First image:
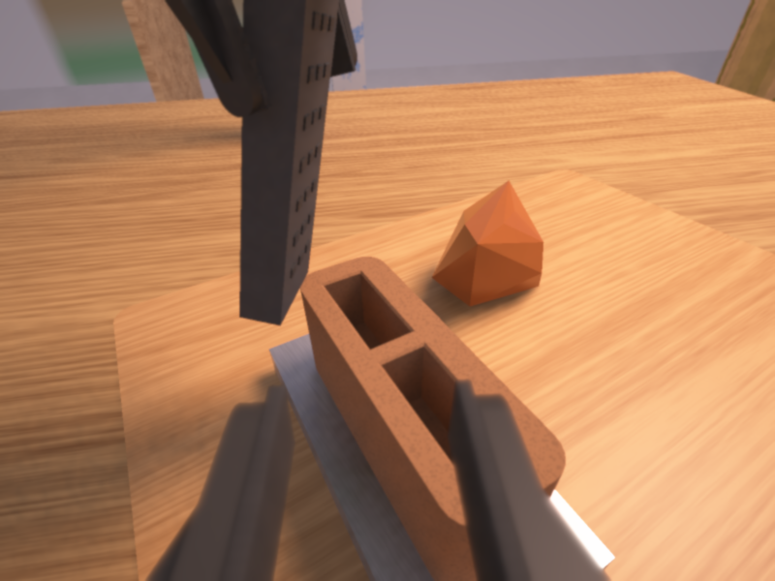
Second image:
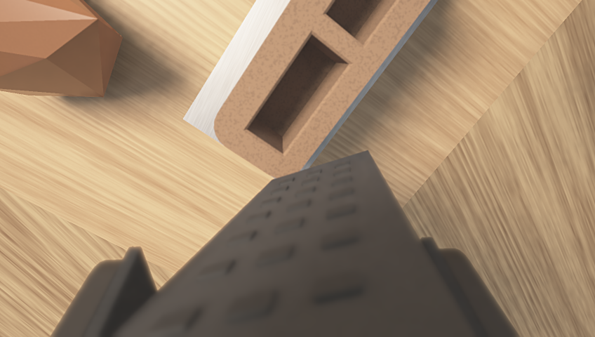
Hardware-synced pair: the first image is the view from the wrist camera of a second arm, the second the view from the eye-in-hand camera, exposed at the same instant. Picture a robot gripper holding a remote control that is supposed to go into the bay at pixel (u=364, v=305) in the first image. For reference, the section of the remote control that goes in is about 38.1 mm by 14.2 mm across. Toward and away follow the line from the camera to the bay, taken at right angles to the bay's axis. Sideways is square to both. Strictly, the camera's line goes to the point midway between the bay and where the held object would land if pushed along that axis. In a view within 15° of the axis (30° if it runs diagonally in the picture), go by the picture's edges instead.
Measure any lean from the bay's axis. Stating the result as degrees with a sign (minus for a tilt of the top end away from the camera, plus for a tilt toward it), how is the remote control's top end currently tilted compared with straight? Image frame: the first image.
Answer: -3.7°

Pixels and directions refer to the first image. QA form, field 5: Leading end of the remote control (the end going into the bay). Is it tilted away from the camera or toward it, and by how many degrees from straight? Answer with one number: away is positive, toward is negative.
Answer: -3.7°

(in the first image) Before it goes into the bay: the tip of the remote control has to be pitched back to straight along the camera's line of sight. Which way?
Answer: Away from the lens

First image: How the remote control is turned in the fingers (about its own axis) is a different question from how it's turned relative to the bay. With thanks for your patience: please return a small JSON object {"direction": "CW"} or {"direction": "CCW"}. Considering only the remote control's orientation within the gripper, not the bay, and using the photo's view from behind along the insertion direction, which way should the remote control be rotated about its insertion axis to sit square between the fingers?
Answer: {"direction": "CW"}

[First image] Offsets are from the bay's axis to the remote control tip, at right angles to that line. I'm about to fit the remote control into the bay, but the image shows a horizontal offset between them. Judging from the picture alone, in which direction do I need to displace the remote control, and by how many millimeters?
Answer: Right, 31.1 mm.

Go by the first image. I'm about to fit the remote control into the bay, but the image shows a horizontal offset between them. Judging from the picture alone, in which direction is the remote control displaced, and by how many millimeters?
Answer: Left, 31.1 mm.

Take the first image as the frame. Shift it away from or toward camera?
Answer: Toward

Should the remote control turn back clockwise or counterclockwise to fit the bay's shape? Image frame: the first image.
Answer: counterclockwise

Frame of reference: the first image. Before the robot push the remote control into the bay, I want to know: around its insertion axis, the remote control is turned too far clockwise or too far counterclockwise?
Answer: Too far clockwise

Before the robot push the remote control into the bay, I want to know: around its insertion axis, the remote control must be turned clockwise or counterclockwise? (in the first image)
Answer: Counterclockwise

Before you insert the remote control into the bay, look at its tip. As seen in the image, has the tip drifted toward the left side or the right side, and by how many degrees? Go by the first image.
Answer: The left side, 13.7 degrees
